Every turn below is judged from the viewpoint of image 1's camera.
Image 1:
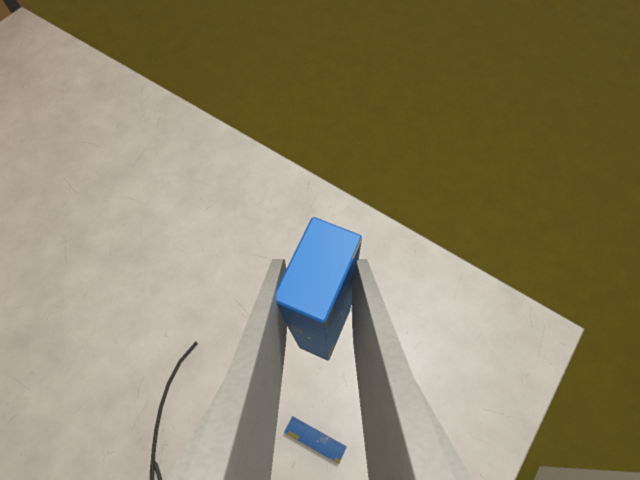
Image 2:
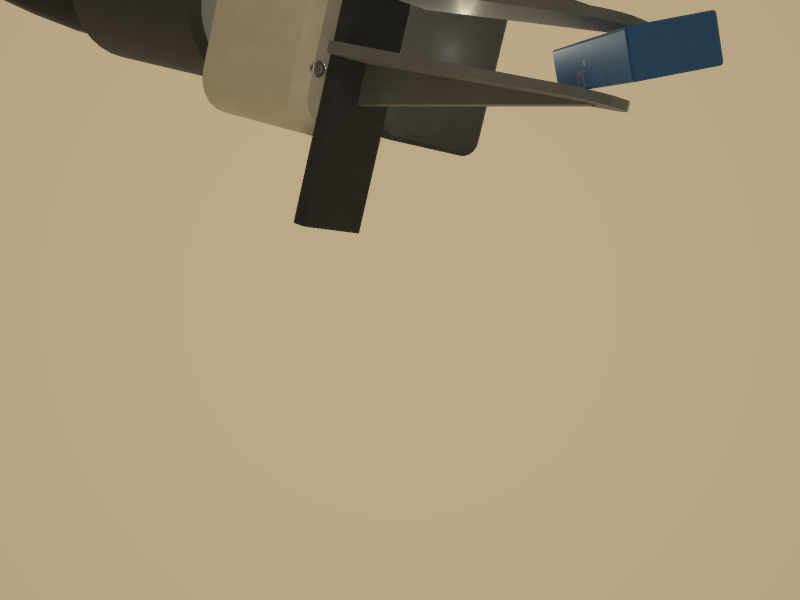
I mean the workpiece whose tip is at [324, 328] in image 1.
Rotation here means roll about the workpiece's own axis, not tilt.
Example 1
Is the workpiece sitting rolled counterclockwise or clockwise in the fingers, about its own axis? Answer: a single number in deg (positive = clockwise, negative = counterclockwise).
23.8
